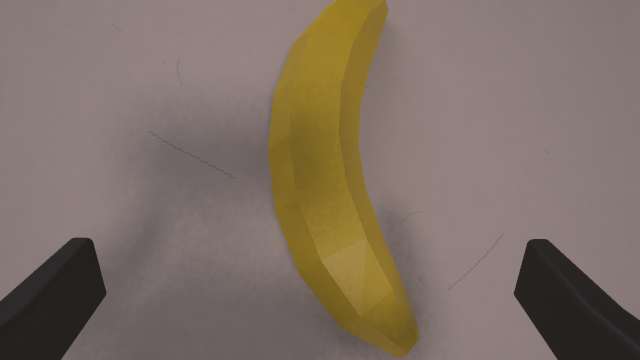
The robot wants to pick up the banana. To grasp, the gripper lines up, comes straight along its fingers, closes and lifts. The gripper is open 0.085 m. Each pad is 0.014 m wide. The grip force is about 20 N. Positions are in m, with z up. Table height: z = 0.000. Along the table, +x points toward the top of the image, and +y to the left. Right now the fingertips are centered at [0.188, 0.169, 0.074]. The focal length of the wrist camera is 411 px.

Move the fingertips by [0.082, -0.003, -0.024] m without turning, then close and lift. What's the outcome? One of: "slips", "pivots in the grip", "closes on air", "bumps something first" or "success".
closes on air
